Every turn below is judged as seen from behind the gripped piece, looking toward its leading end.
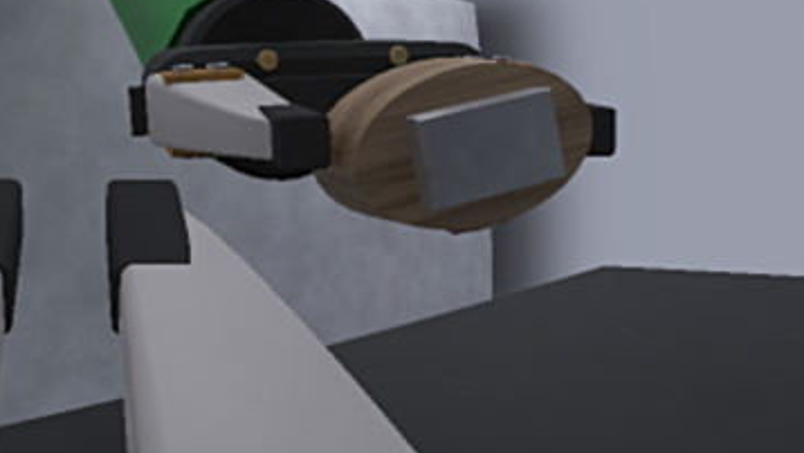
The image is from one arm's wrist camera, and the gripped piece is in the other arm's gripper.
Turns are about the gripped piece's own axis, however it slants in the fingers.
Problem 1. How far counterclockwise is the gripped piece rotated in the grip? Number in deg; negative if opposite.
-11
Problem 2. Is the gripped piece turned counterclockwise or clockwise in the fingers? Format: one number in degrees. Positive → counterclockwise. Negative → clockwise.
-11
